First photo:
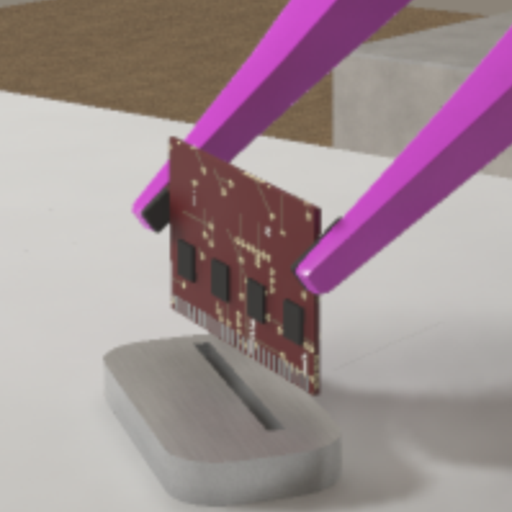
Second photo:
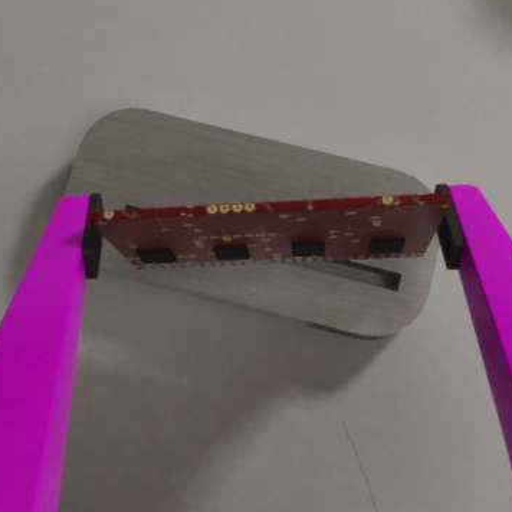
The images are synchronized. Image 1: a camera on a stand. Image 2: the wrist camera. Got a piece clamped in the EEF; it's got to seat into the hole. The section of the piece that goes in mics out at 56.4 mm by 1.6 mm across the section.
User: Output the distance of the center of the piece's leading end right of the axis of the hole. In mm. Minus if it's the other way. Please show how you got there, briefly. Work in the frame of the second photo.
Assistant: Bottom at (278, 259), hole at (259, 247)
Gap along the axis ≈ 5.8 mm
Pushed straight in, it lands at (277, 264)
Its miss has a component of 17.2 px right
Scale that way ≈ 4.88 px/mm
Offset = 17.2 / 4.88 = 3.5 mm
Final answer: 3.5
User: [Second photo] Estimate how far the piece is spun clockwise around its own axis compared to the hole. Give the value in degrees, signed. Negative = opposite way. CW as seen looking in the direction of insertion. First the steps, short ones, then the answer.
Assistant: Across its bottom, its midline runs from (142, 265) to (418, 253)
Matched to the hole, that would run from (147, 228) to (415, 292)
So it's rolled about 16° counterclockwise
Final answer: -16
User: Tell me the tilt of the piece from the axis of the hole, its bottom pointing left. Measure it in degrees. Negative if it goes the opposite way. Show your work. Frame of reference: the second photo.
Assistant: Bottom at (278, 259)
30 mm back along its center line: (268, 222)
If it were straight, that would be at (283, 226)
The difference has a component of 14.8 px left
At about 6.05 px/mm, that's 14.8 / 6.05 = 2.4 mm
Its tail end leans asin(2.4 / 30) = 5° that way, so its bottom points right
Final answer: -5
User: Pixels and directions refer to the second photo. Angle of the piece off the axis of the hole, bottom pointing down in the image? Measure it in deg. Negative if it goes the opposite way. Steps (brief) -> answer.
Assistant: Bottom at (278, 259)
30 mm back along its center line: (268, 222)
If it were straight, that would be at (283, 226)
The difference has a component of 4.4 px up in the image
At about 5.92 px/mm, that's 4.4 / 5.92 = 0.7 mm
Its tail end leans asin(0.7 / 30) = 1° that way, so its bottom points down in the image
Final answer: 1
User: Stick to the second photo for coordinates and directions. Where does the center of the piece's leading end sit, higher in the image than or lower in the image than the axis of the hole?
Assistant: Lower
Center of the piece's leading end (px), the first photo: (242, 350)
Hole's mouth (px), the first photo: (236, 383)
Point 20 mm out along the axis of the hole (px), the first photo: (233, 292)
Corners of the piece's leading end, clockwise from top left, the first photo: (173, 310), (179, 308), (317, 393), (311, 395)
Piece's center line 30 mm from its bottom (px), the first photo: (241, 216)
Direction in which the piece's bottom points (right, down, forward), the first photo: [-0.02, 0.95, 0.31]
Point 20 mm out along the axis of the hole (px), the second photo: (260, 226)
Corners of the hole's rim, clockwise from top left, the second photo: (125, 204), (401, 273), (397, 291), (121, 221)
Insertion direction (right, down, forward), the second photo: [0.03, 0.21, 0.98]
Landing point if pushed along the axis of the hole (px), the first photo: (242, 376)
